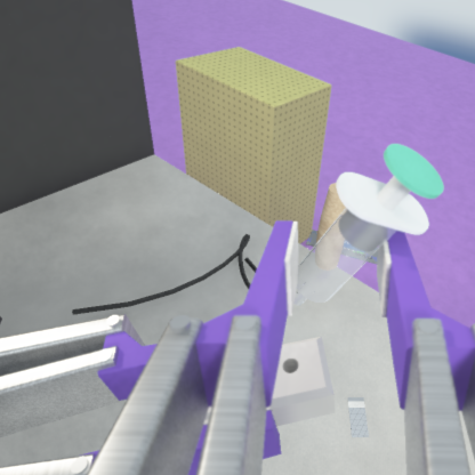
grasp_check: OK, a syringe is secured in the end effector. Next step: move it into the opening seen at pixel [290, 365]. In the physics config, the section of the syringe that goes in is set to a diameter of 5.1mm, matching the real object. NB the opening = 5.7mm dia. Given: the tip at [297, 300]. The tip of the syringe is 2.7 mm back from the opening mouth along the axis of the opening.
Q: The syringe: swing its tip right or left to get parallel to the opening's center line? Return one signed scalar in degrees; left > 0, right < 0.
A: -31.4
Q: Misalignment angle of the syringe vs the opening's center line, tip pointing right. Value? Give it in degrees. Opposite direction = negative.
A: -31.4
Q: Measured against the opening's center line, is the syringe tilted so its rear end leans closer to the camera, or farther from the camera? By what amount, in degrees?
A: 9.0° closer
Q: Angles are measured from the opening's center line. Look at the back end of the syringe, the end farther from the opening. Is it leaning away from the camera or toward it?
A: Toward it
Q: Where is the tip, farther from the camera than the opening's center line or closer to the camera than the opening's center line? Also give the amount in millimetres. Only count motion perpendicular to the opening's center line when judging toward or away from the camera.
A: 25.2 mm farther
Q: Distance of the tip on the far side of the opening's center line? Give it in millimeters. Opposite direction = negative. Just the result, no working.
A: 25.2
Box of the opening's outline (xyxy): [282, 358, 298, 373]
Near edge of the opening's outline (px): [291, 373]
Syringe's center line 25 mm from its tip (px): [329, 265]
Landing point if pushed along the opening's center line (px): [297, 305]
